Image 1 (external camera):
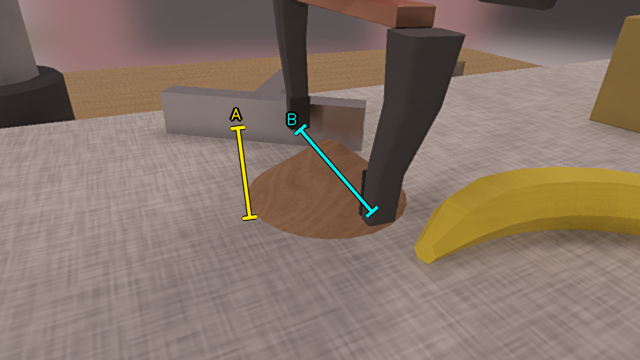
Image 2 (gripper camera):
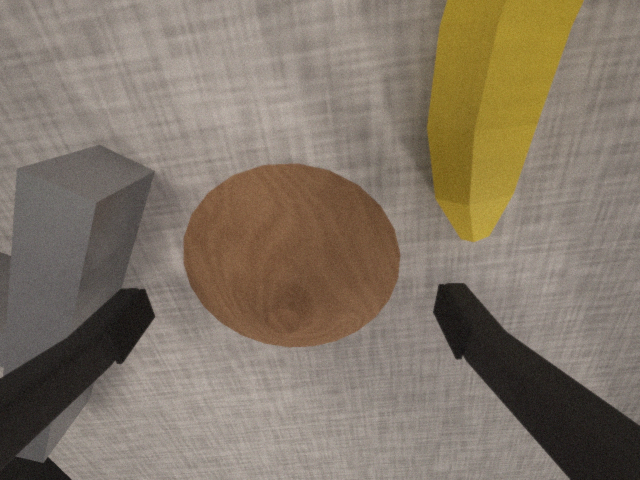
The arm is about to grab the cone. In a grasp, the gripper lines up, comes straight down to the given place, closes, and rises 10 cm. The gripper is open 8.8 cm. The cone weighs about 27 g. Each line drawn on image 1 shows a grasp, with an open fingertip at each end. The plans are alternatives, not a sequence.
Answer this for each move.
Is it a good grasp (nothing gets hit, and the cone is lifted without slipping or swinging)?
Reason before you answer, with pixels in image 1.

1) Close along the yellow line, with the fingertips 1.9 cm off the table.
Open fingertips: [237, 127] and [249, 217]
Way in: clear.
Between the pads: nothing. They close 1.5 cm short of it.
Answer: No.

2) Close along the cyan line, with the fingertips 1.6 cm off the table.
Open fingertips: [300, 129] and [371, 211]
Way in: clear.
The fingers overlap it by 0.9 cm from their tips.
They meet a corner or a slope.
That's too steep for friction to hold.
Answer: No.
